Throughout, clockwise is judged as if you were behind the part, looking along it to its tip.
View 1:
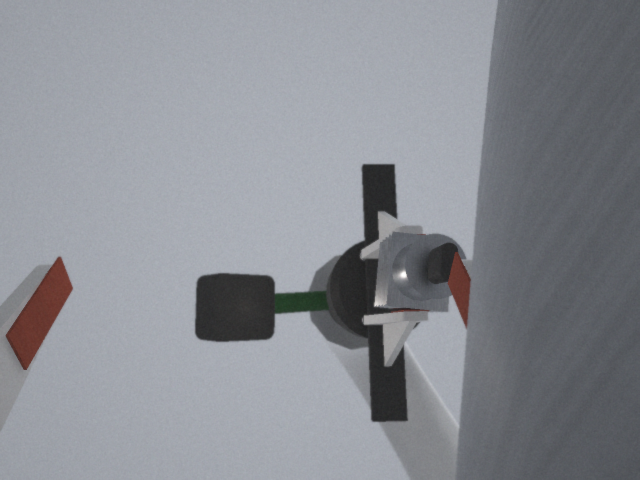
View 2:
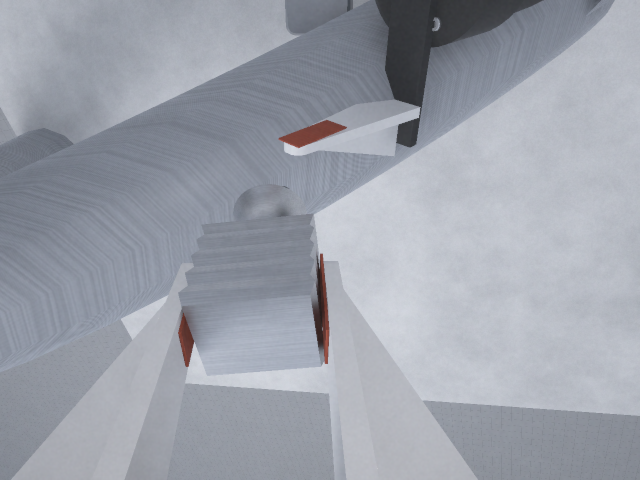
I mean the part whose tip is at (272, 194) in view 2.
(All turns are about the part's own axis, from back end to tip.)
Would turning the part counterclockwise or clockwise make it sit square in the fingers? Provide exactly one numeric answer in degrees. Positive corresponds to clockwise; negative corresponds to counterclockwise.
7
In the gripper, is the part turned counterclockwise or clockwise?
Counterclockwise
